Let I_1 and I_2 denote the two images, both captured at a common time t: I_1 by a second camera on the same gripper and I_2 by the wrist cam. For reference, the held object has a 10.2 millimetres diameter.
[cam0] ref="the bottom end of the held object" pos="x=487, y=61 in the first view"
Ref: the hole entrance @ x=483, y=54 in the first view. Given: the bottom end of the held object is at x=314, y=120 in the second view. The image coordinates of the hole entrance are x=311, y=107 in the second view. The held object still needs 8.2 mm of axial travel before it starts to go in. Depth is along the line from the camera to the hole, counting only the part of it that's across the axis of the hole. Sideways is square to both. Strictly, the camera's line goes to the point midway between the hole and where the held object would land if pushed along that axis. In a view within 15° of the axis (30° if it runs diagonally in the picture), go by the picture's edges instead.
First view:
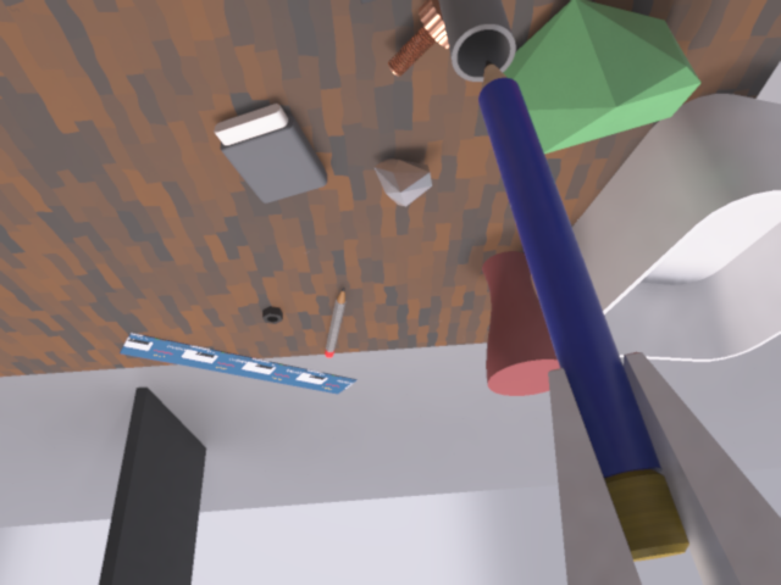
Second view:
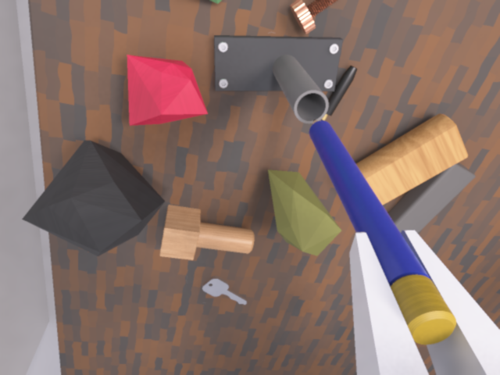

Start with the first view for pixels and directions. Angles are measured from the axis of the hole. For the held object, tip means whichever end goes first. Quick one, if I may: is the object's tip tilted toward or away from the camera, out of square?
Toward
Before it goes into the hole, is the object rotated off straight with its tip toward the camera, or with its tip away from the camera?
It's rotated with its tip toward the camera.
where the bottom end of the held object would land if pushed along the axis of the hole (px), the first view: x=482, y=42
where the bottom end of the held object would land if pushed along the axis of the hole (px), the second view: x=310, y=114
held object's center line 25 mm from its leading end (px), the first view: x=510, y=129
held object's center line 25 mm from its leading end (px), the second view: x=326, y=142
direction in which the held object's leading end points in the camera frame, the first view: [-0.12, -0.84, 0.52]
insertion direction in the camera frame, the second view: [-0.09, -0.55, 0.83]
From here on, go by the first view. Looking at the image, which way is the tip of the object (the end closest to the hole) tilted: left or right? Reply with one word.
left
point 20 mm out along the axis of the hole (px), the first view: x=496, y=103
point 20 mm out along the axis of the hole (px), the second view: x=322, y=123
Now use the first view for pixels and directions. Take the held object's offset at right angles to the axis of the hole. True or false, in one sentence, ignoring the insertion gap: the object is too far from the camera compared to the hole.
False, it is not too far from the camera.
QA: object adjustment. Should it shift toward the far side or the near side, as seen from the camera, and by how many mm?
Far side, 3.4 mm
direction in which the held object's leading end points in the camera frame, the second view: [-0.05, -0.53, 0.85]
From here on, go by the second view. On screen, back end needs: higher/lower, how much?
Lower, 2°
